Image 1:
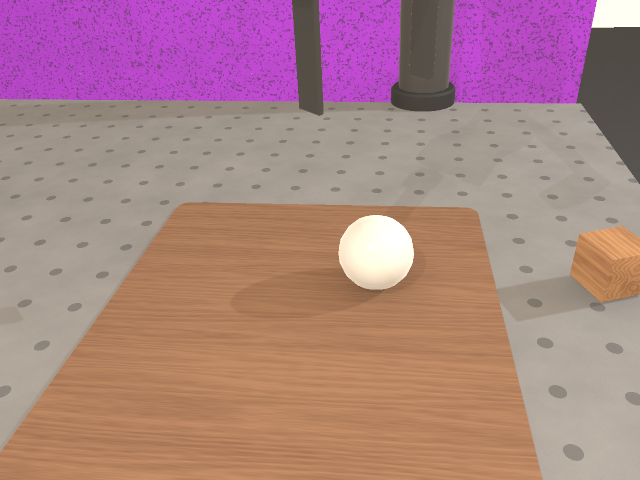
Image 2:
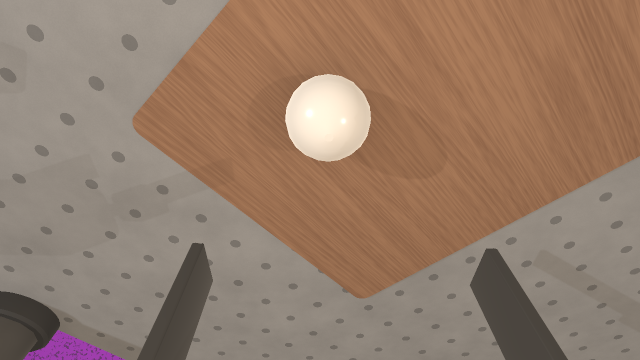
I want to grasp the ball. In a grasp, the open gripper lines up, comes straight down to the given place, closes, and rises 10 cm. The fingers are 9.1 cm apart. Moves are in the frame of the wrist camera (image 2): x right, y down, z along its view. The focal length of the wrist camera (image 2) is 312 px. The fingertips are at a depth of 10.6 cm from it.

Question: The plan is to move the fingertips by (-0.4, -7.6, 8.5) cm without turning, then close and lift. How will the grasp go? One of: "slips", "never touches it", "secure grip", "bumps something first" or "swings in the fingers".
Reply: secure grip

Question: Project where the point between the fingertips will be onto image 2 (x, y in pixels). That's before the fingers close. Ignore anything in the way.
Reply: (326, 102)

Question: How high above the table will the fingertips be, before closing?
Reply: 3.3 cm
